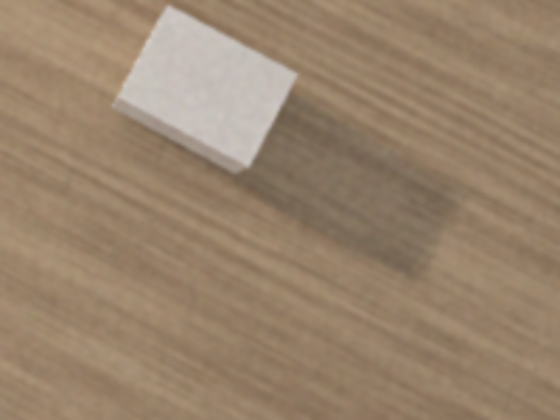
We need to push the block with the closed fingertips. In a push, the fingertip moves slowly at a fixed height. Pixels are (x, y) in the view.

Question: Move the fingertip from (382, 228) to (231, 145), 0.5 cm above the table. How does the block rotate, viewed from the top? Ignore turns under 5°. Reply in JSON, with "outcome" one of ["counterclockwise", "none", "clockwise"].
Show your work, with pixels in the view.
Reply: In the view, it goes mostly left.
The center of mass is at (202, 91). Projected to the push's height, it's at (199, 94).
The push's line passes below the center of mass.
Pushing left, below the center of mass, turns it clockwise.
Answer: {"outcome": "clockwise"}
